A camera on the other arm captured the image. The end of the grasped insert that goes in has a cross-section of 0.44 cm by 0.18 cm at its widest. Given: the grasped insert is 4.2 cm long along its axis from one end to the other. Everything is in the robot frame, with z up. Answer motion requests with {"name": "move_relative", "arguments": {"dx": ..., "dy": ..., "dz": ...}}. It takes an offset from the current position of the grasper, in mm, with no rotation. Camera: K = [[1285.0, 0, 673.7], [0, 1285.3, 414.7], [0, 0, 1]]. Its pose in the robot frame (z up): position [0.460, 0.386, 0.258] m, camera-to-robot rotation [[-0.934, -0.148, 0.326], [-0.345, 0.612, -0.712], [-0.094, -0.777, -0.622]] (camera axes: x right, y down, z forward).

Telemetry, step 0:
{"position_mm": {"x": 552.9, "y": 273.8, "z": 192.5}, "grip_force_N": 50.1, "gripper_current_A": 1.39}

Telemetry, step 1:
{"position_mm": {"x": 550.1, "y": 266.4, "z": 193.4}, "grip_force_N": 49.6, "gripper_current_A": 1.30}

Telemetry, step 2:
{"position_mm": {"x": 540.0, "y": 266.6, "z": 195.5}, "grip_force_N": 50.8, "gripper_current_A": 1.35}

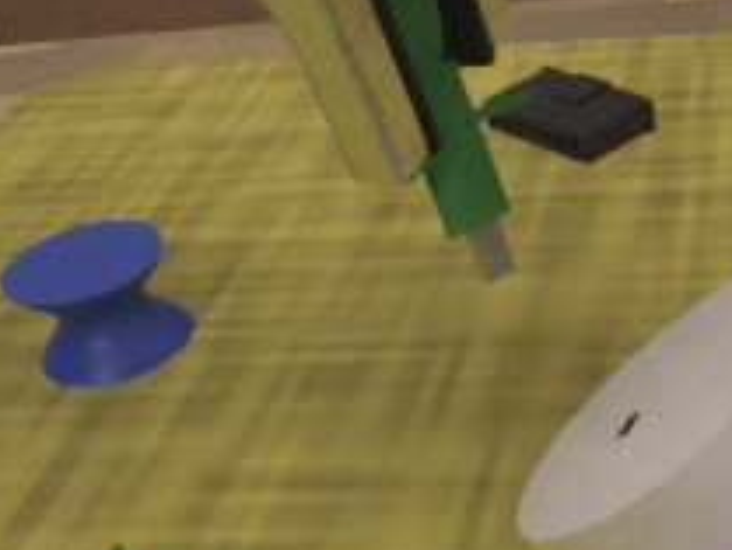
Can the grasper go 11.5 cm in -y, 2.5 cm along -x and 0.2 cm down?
{"name": "move_relative", "arguments": {"dx": -25.0, "dy": -115.0, "dz": -2.0}}

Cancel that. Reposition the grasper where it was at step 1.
{"name": "move_relative", "arguments": {"dx": 10.1, "dy": -0.2, "dz": -2.1}}
